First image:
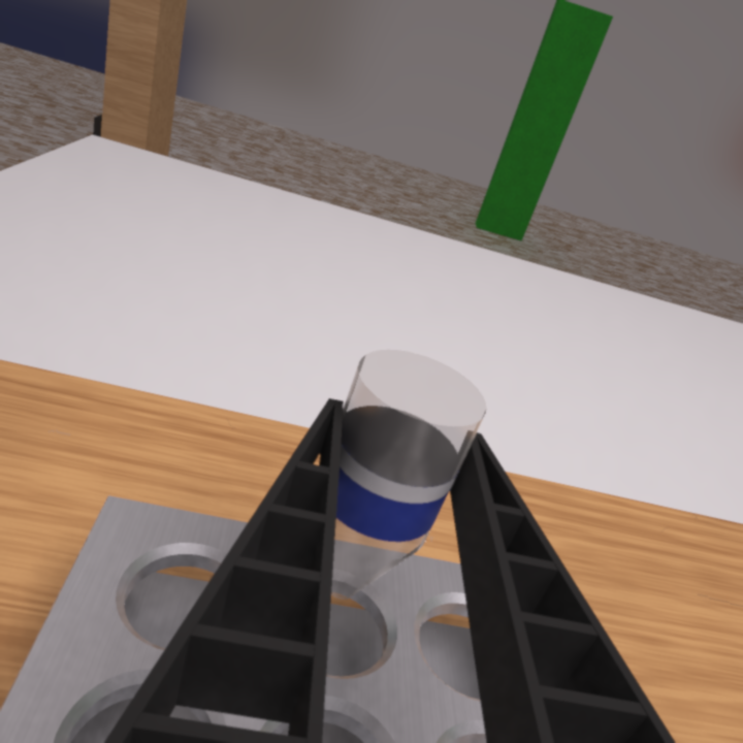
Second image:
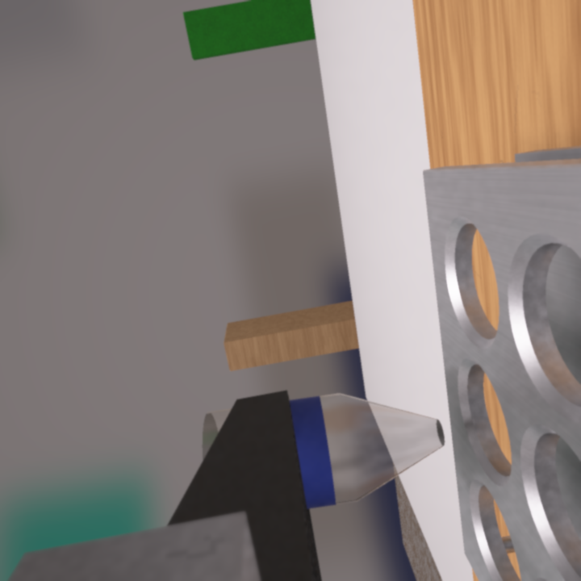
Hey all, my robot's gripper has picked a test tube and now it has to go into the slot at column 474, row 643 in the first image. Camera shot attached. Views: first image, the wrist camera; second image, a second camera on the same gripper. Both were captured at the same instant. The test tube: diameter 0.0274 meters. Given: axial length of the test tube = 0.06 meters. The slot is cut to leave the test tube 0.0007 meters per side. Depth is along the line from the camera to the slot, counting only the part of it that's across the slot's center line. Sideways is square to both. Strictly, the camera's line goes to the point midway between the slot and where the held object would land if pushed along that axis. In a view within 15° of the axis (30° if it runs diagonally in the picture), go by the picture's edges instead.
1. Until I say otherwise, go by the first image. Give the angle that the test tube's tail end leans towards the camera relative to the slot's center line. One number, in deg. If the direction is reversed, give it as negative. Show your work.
Tip at [340, 587]
50 mm back along its center line: [406, 424]
If it were straight, that would be at [399, 425]
The difference has a component of 3.7 px further from the camera
At about 2.63 px/mm, that's 3.7 / 2.63 = 1.4 mm
Its tail end leans asin(1.4 / 50) = 2° that way, so its tip points nearer to the camera
So: -2
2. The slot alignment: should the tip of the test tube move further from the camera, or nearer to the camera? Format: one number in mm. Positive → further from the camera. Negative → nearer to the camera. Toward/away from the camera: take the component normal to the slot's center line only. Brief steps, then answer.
The first image: tip at [340, 587], slot at [474, 643]
The second image: tip at [440, 432], slot at [468, 282]
Let g be the gap along the axis, d the offset away from the first image's camera, and s the offset to the right in the first image
s ≈ -35.8 mm
In the first image it looks -6.5 mm out along the axis: 0.7 g + 0.71 d + 0.1 s = -6.5
In the second image it looks 14.0 mm out along the axis: 0.94 g + 0.26 d - 0.21 s = 14.0
Solving: g = 11.0 mm, d = -15.0 mm
So: 15.0
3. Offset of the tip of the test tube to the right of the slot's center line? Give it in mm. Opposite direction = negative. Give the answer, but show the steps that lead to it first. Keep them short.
Tip at [340, 587], slot at [474, 643]
Gap along the axis ≈ 11.1 mm
Pushed straight in, it lands at [329, 617]
Its miss has a component of 142.6 px to the left
Scale that way ≈ 3.99 px/mm
Offset = 142.6 / 3.99 = 35.7 mm
So: -35.7
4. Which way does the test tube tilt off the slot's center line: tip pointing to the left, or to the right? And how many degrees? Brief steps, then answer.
Tip at [340, 587]
50 mm back along its center line: [406, 424]
If it were straight, that would be at [399, 425]
The difference has a component of 5.6 px to the right
At about 4.78 px/mm, that's 5.6 / 4.78 = 1.2 mm
Its tail end leans asin(1.2 / 50) = 1° that way, so its tip points to the left
So: Left, 1 degree
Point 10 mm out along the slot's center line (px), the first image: [487, 618]
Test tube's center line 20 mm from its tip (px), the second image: [364, 443]
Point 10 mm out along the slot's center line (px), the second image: [428, 290]
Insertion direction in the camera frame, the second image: [0.98, -0.18, 0.01]
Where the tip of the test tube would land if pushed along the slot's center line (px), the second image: [481, 425]
